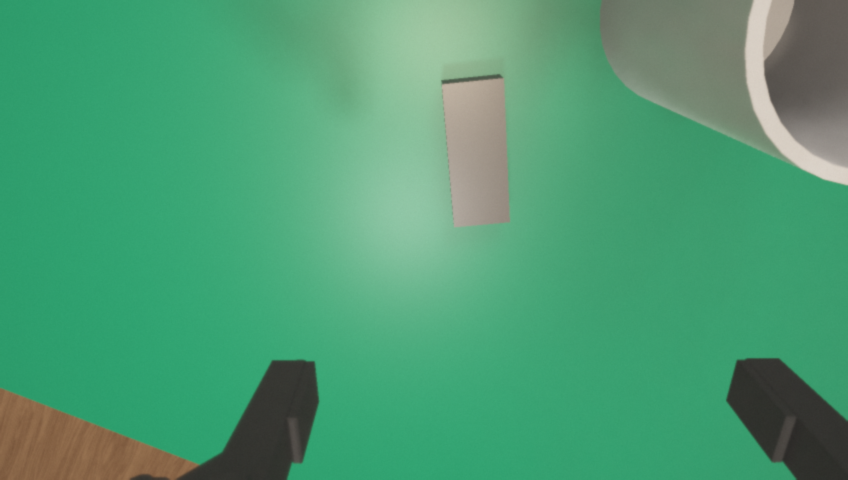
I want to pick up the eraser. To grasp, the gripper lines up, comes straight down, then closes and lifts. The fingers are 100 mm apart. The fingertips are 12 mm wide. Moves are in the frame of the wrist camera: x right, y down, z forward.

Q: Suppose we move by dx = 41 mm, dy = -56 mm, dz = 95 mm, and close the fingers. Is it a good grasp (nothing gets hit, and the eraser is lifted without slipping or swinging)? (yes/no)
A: no

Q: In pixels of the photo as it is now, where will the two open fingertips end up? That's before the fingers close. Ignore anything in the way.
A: [458, 187] and [699, 185]

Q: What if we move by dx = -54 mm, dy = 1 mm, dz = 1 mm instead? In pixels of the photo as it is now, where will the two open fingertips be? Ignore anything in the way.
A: [97, 382] and [506, 381]

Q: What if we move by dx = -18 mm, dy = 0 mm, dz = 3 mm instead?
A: [246, 377] and [649, 376]

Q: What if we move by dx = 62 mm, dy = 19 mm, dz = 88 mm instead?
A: [512, 371] and [760, 370]

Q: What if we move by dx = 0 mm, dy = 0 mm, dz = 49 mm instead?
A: [346, 343] and [647, 341]
